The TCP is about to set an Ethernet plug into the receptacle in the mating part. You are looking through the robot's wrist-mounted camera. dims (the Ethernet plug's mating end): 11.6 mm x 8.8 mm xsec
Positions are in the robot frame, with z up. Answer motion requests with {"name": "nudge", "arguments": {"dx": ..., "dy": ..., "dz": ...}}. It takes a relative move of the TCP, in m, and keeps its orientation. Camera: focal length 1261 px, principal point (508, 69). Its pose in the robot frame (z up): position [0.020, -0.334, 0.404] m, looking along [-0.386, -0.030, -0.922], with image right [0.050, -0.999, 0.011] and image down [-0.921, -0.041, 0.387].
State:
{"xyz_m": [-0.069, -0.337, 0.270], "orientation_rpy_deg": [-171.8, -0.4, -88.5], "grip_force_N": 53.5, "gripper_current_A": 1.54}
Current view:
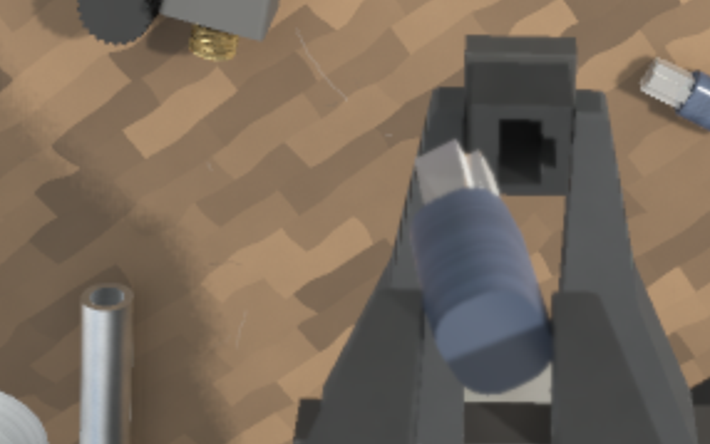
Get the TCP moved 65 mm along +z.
{"name": "nudge", "arguments": {"dx": 0.000, "dy": 0.000, "dz": 0.065}}

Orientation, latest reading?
[-171.8, -0.4, -88.5]
